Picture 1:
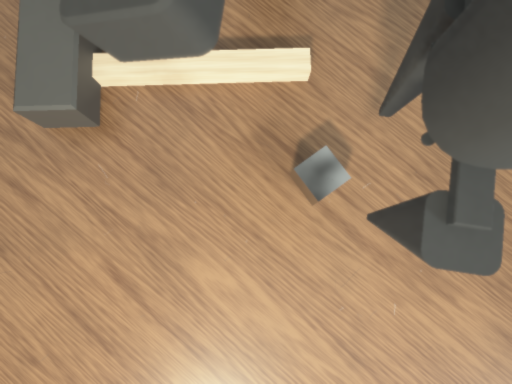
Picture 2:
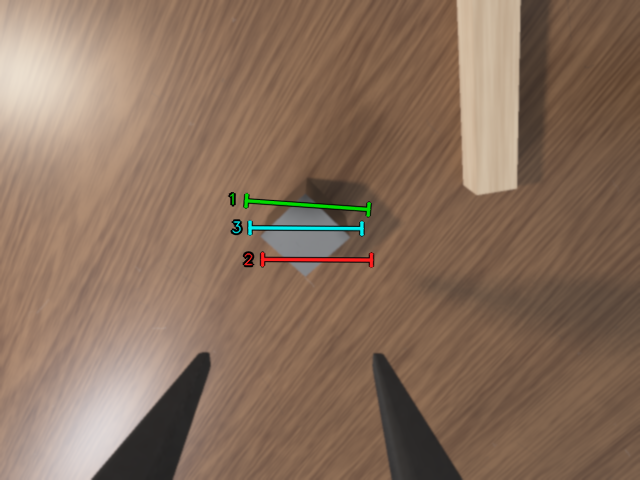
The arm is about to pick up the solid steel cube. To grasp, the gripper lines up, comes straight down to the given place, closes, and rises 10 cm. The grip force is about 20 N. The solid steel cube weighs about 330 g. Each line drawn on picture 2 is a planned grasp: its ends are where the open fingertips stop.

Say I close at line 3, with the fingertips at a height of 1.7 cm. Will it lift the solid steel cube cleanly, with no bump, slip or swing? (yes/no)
yes
